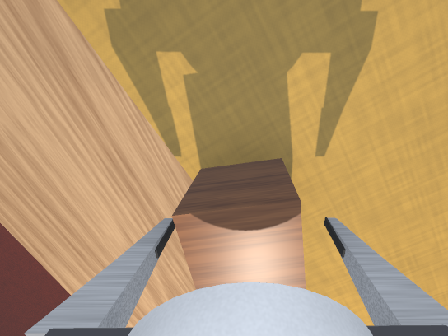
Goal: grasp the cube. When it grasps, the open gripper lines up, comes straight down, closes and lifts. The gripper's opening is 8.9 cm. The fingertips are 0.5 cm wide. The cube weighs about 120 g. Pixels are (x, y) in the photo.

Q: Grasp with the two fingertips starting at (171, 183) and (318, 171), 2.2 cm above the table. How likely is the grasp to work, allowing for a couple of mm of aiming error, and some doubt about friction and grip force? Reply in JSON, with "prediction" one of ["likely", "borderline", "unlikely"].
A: {"prediction": "likely"}
